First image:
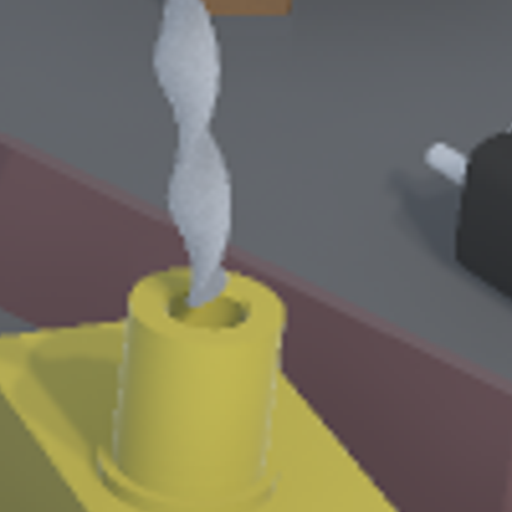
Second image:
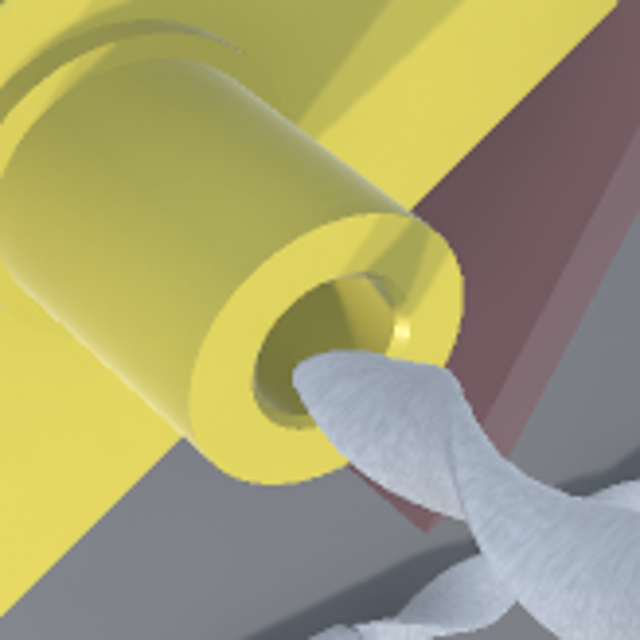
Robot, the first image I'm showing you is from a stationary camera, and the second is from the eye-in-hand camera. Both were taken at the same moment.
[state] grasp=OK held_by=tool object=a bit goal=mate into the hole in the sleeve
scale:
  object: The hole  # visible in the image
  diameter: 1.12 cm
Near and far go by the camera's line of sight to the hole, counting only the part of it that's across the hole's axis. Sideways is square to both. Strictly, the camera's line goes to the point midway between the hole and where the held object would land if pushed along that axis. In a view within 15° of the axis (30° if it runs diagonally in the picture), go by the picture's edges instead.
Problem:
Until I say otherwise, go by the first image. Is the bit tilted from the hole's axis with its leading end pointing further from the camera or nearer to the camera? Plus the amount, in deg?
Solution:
further, 5°
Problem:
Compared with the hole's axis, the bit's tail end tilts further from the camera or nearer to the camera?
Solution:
nearer
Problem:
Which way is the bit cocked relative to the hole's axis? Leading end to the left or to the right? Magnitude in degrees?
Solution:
right, 10°
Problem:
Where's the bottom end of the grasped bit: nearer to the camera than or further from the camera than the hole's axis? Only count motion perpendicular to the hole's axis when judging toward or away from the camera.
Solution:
nearer
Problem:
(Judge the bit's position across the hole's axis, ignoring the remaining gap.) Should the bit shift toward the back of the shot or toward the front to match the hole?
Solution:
Toward the back
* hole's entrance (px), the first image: (207, 306)
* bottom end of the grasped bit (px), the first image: (207, 290)
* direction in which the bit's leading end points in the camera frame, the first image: [0.05, 0.89, 0.45]
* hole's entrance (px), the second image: (334, 351)
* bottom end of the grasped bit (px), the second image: (349, 376)
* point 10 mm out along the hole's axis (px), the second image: (422, 425)
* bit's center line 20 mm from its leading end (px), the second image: (510, 503)
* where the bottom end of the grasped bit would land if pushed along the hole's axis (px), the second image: (324, 355)
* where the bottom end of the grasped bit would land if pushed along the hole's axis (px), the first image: (205, 308)
